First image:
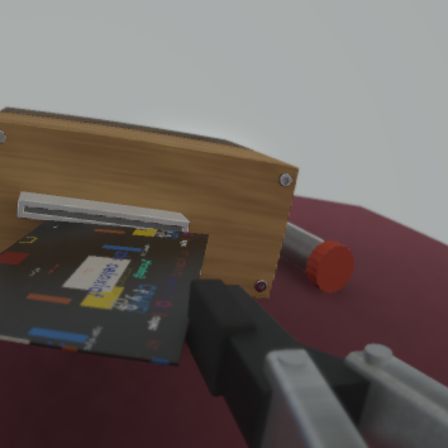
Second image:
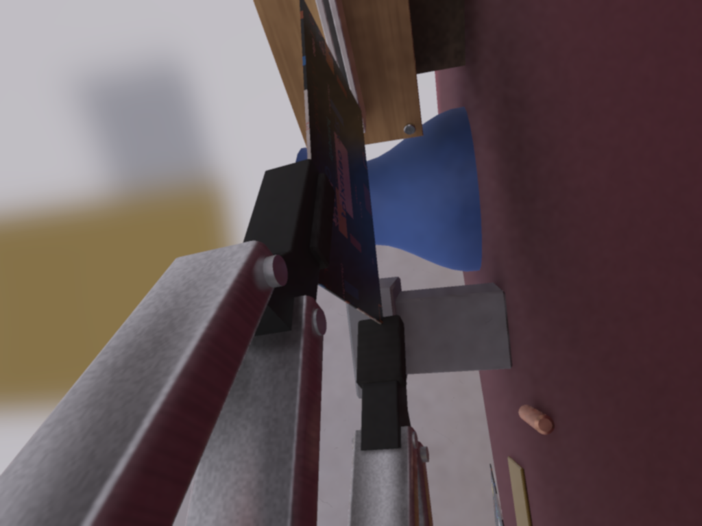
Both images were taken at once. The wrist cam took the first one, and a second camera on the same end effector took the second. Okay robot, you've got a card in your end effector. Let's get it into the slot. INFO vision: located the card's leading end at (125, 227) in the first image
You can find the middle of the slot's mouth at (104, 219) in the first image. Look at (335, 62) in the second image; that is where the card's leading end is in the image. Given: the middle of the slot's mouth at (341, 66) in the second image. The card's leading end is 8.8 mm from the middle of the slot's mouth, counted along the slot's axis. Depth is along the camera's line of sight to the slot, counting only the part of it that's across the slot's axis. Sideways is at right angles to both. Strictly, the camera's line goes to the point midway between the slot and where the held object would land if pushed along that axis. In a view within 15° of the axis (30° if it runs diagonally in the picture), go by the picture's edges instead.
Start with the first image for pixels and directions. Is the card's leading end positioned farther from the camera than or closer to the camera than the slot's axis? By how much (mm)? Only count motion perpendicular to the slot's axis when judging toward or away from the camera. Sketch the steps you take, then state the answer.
The first image: tip at (125, 227), slot at (104, 219)
The second image: tip at (335, 62), slot at (341, 66)
Let g be the gap along the axis, d the offset away from the first image's camera, and s the offset to the right in the first image
s ≈ 5.4 mm
In the first image it looks 4.9 mm out along the axis: 0.26 g + 0.96 d - 0.05 s = 4.9
In the second image it looks -0.9 mm out along the axis: 0.47 g - 0.68 d - 0.56 s = -0.9
Solving: g = 8.8 mm, d = 3.0 mm
=> Farther, 3.0 mm
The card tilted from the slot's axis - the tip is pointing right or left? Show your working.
Tip at (125, 227)
50 mm back along its center line: (84, 279)
If it were straight, that would be at (152, 282)
The difference has a component of 61.1 px left
At about 4.15 px/mm, that's 61.1 / 4.15 = 14.7 mm
Its tail end leans asin(14.7 / 50) = 17° that way, so its tip points right
=> Right
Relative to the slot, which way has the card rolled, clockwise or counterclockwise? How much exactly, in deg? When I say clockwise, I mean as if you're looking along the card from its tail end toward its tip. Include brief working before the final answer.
Across its tip, its midline runs from (51, 221) to (204, 235)
Matched to the slot, that would run from (52, 211) to (202, 245)
So it's rolled about 8° counterclockwise
=> Counterclockwise, 8 degrees
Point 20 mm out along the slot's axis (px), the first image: (110, 235)
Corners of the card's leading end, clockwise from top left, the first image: (51, 220), (204, 233), (204, 236), (51, 222)
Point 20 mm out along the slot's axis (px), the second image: (338, 97)
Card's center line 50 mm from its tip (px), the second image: (346, 192)
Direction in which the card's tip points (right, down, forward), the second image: [-0.08, -0.94, 0.34]
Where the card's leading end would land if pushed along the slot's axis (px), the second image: (336, 49)
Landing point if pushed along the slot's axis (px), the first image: (122, 221)
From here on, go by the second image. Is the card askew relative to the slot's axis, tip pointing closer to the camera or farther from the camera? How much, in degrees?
Closer, 17 degrees
